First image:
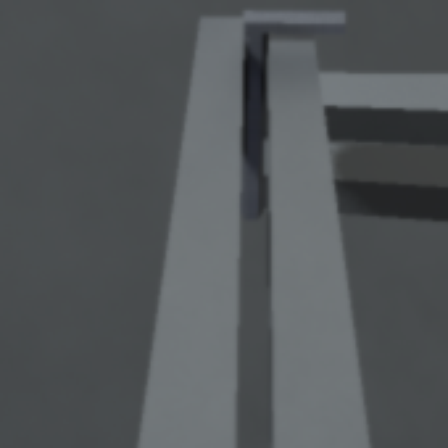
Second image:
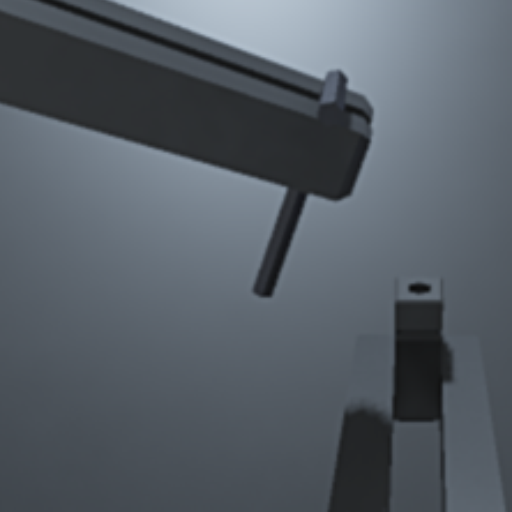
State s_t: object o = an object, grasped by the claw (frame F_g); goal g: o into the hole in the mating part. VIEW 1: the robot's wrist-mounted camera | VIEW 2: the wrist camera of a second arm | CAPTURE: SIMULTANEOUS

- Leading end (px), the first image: (251, 214)
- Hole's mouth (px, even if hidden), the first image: (229, 86)
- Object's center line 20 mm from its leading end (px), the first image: (254, 107)
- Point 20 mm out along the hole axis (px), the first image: (229, 12)
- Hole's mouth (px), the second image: (419, 288)
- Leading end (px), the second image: (262, 292)
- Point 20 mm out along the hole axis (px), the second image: (422, 170)
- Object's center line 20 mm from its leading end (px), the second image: (302, 177)
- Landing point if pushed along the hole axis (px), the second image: (262, 299)
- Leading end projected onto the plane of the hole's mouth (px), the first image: (251, 218)
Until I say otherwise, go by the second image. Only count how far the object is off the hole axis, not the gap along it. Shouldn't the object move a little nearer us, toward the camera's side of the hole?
No
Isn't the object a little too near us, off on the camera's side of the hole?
Yes
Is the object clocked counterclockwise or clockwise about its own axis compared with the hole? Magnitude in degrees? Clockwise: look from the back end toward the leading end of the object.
Unclear from this view: somewhere between 4 degrees clockwise and 25 degrees counterclockwise. A closer look or another angle would help.
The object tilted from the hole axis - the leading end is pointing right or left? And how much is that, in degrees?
Left, 19 degrees
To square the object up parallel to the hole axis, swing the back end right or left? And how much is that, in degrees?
Left, 19 degrees
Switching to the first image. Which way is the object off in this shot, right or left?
It's off to the right.
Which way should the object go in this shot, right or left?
It should go left.
